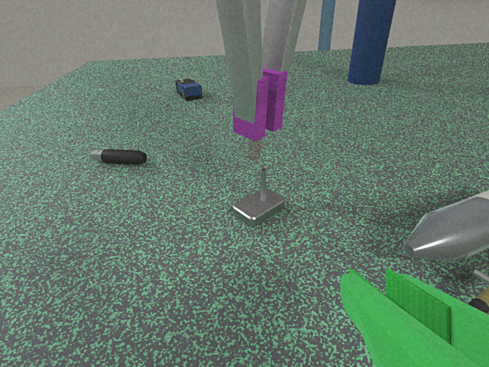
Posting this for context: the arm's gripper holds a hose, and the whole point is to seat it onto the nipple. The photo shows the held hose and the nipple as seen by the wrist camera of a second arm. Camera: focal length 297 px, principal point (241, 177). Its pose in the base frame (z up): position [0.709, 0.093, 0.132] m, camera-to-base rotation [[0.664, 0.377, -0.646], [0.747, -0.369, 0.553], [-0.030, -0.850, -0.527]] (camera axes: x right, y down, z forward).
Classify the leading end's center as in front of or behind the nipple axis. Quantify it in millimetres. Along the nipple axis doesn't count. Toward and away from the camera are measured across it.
behind, 3.7 mm
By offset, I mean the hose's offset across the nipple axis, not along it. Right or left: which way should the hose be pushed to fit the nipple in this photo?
It should be pushed to the right.
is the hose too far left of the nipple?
yes
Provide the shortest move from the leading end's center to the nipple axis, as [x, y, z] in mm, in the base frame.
[7.2, 2.0, 0.0]
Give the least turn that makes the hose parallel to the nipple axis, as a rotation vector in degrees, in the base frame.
[0, -4, 0]
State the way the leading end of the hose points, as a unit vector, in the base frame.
[-0.06, -0.01, -1.00]
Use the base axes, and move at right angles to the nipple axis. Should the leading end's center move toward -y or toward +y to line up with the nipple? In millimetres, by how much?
+y, 2.0 mm
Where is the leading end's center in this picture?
(253, 157)
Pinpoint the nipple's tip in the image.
(263, 169)
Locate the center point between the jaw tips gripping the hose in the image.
(257, 130)
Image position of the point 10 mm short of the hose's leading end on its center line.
(254, 143)
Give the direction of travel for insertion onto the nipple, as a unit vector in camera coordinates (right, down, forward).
[0.03, 0.85, 0.53]
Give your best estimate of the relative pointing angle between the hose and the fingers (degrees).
0°
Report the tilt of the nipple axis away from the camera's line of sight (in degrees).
60°
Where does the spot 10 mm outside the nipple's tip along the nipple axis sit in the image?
(263, 156)
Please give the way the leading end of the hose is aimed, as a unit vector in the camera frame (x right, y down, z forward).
[-0.02, 0.83, 0.56]
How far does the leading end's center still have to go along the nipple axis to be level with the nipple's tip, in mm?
7.1 mm
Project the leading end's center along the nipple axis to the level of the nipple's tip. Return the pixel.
(253, 166)
